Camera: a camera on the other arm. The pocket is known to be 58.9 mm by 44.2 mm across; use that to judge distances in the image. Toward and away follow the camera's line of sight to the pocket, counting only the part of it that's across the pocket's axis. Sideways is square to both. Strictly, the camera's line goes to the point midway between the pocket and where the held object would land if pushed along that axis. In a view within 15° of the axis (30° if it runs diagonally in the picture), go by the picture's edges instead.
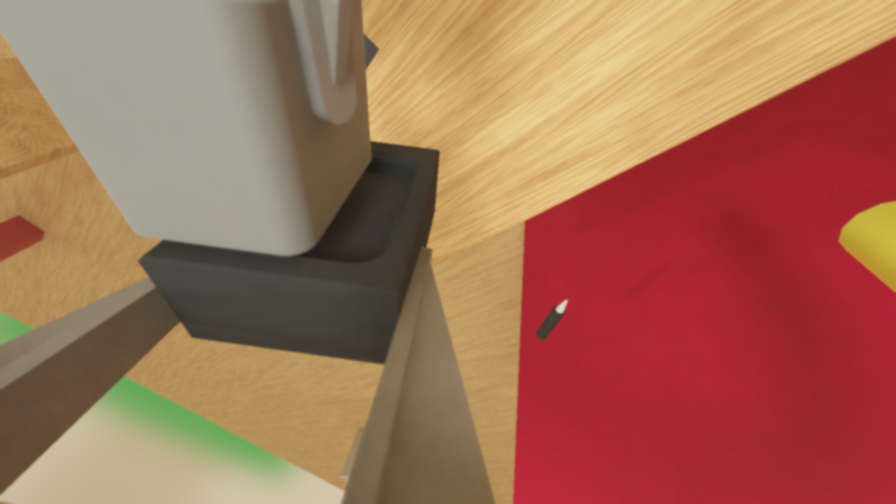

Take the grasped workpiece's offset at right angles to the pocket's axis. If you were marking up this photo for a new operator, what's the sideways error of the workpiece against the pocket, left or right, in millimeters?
Left, 14.6 mm
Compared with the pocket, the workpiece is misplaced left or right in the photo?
Left
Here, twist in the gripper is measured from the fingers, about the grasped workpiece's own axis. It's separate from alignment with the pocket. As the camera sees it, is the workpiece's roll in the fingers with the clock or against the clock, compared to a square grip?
against the clock
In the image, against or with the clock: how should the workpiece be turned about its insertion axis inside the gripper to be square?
with the clock
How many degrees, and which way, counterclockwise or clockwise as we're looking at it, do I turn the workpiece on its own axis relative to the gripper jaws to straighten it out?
22 degrees clockwise
